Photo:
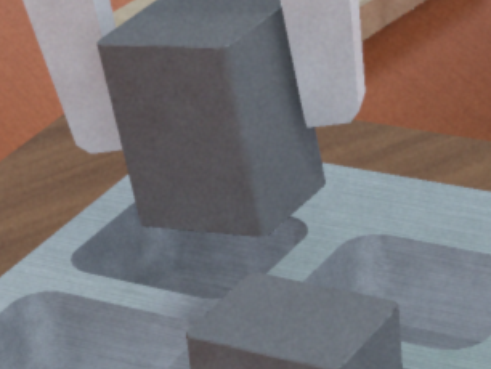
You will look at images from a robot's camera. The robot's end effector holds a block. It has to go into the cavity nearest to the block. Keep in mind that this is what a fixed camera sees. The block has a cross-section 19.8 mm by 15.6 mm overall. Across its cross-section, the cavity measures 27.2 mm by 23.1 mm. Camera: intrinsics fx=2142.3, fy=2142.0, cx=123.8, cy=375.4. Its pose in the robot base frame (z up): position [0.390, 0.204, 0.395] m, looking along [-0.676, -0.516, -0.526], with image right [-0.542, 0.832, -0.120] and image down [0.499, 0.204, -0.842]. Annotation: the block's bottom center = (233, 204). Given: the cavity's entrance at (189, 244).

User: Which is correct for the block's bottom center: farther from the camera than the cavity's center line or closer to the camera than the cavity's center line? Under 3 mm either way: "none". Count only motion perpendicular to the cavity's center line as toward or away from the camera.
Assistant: closer
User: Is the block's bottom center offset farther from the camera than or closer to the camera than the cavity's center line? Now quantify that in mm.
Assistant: closer, 6.2 mm
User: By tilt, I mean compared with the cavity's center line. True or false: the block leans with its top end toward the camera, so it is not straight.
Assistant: False
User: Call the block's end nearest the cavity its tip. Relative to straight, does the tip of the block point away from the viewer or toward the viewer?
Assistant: toward
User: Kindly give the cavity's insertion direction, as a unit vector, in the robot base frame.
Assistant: [0.00, 0.00, -1.00]
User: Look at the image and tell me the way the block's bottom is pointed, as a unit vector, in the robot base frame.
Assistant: [0.00, 0.12, -0.99]
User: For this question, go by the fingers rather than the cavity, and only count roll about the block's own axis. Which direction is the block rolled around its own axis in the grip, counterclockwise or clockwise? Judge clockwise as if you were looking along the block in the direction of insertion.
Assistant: clockwise
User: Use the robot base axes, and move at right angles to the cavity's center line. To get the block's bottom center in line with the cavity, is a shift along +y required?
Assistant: no
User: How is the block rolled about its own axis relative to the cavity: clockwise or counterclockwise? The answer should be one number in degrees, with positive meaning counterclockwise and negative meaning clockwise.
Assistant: -1
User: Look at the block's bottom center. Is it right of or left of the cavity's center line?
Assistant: right
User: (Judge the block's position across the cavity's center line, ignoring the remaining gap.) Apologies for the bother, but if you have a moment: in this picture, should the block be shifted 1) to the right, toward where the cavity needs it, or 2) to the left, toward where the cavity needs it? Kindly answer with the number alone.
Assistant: 2
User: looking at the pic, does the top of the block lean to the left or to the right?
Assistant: left
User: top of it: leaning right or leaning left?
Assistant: left
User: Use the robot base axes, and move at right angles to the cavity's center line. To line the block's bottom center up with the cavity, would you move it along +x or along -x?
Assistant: -x
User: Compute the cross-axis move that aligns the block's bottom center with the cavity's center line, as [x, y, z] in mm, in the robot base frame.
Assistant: [-1.6, -8.6, 0.0]
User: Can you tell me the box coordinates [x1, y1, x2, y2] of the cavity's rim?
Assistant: [71, 194, 307, 297]
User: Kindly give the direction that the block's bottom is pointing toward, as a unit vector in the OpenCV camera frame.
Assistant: [0.22, 0.86, 0.46]
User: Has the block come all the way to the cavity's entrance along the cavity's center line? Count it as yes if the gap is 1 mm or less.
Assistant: no
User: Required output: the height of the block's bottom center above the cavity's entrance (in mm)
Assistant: 8.3 mm
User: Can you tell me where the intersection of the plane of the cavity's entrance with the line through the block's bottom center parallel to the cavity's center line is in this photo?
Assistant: (239, 261)
